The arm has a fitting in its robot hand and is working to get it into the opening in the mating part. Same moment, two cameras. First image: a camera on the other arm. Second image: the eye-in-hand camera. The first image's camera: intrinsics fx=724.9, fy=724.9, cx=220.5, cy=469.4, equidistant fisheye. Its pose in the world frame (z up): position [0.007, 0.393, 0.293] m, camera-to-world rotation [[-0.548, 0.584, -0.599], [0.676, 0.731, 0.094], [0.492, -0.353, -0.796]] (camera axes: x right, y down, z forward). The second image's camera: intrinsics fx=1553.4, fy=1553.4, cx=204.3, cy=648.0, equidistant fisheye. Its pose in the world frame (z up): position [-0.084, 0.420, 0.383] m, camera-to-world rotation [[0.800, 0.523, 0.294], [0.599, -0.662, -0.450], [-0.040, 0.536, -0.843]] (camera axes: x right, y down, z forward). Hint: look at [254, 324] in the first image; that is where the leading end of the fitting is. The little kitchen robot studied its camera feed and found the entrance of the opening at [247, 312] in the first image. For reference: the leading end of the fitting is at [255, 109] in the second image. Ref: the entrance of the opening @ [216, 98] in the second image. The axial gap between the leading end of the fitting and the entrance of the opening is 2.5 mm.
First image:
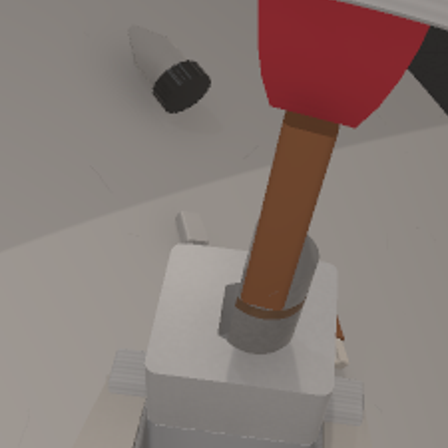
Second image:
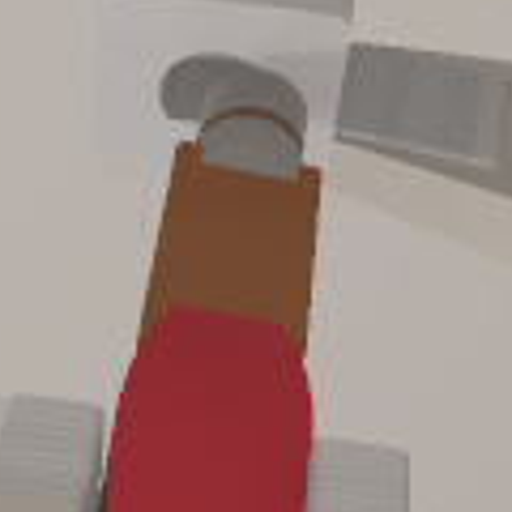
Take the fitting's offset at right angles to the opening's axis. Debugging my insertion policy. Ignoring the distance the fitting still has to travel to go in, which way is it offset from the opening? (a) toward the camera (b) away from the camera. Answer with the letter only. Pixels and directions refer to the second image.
a

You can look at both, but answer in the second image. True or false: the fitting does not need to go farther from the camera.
False

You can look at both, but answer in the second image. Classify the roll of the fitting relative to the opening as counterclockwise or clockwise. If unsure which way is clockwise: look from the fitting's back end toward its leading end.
Clockwise

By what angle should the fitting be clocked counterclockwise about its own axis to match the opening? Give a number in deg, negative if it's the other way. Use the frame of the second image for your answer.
4.9

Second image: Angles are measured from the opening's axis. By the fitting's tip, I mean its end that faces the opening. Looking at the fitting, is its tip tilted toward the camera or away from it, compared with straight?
away

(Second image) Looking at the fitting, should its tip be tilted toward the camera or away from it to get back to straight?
toward

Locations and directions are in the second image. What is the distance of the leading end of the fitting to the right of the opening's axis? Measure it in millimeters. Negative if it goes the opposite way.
4

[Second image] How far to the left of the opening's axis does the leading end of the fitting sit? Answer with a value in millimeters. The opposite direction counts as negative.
-4

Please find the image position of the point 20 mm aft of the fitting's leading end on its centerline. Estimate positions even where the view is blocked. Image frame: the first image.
[285, 213]

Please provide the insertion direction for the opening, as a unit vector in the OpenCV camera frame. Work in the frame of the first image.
[-0.06, 0.49, 0.87]

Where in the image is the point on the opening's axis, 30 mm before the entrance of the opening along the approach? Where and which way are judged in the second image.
[180, 302]

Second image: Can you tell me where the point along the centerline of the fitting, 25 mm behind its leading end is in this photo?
[232, 264]

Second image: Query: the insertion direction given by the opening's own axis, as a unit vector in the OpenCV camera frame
[0.11, -0.85, 0.51]

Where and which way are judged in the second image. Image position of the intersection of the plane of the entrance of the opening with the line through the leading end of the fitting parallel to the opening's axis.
[257, 94]

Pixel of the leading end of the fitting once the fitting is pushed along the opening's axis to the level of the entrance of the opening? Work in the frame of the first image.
[253, 336]

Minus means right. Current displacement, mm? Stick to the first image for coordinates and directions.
-1 mm

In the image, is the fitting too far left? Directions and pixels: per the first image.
No

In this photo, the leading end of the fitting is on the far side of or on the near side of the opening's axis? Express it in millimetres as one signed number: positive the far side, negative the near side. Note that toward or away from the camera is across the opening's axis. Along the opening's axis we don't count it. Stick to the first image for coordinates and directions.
-4

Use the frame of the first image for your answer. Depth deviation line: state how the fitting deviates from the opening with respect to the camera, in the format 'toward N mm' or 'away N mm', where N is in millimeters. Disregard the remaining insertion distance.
toward 4 mm

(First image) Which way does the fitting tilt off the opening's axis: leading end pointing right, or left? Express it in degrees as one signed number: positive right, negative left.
-4.5

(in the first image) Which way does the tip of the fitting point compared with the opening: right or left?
Left
